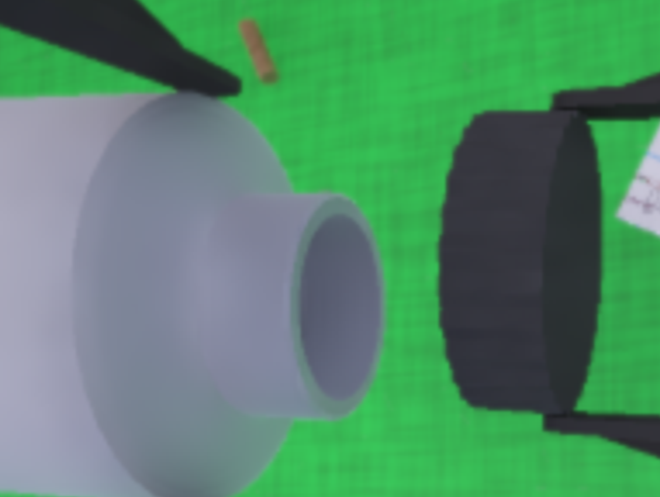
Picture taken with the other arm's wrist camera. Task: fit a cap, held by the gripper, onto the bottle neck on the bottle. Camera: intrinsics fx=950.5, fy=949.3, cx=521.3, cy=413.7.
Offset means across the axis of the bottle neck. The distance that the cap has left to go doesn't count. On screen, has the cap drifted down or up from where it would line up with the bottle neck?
Up
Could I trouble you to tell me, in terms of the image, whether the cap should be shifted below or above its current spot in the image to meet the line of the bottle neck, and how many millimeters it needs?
Below, 7.1 mm
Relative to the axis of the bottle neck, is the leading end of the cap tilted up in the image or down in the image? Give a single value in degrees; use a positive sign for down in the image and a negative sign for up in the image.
-1
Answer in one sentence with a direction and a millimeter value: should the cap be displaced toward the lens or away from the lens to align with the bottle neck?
It should be displaced 9.9 mm away from the lens.
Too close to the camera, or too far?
Too close.
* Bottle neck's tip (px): [343, 308]
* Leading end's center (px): [486, 263]
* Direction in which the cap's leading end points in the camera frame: [-0.97, -0.07, 0.25]
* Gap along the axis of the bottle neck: 27.1 mm
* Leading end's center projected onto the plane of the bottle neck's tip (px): [314, 261]
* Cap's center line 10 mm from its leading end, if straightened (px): [553, 264]
